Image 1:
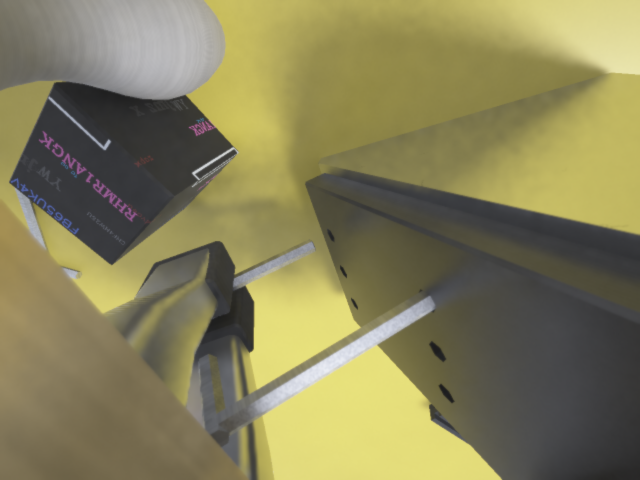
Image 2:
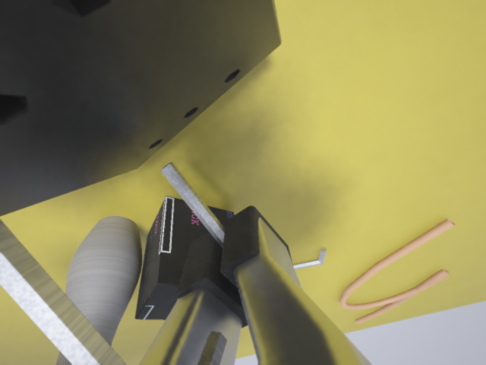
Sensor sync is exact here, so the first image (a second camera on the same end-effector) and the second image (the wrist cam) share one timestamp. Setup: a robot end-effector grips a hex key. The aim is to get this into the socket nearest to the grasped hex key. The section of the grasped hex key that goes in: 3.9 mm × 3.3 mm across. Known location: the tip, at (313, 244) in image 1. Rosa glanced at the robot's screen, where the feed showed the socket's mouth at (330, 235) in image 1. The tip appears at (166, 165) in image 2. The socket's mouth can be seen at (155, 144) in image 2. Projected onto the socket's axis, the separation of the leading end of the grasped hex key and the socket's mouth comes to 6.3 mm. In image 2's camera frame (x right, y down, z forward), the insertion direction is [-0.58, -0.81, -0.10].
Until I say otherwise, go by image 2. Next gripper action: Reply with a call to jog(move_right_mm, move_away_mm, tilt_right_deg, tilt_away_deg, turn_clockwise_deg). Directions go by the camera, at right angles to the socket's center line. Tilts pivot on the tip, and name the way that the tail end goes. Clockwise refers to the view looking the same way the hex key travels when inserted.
jog(1.3, 0.9, -1, -3, -3)

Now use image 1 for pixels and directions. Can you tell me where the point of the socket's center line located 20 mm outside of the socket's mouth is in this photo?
(268, 267)

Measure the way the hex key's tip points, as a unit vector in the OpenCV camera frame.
[0.89, -0.43, 0.17]

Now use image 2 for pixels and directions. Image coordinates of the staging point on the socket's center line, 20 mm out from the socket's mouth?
(201, 204)

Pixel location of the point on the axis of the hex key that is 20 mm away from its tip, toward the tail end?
(212, 224)

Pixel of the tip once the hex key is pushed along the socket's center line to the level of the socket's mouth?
(151, 146)

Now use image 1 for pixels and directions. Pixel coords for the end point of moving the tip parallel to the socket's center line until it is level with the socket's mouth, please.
(332, 235)

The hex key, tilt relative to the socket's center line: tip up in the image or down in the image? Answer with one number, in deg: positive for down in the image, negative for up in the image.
1.4
